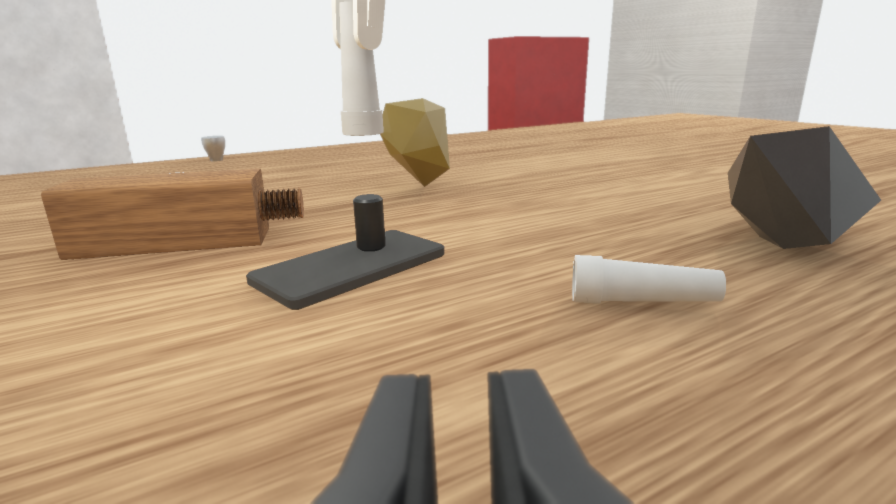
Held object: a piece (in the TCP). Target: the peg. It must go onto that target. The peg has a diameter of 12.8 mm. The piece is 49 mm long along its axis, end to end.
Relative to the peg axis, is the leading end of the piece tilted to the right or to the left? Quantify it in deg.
0°
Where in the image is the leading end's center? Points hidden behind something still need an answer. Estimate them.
[363, 133]
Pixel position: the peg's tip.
[367, 197]
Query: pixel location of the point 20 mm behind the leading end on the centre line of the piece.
[359, 82]
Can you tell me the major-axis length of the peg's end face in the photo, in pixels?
25 px
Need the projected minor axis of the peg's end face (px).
6 px
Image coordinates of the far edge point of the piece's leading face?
[362, 131]
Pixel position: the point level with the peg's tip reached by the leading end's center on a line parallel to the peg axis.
[367, 197]
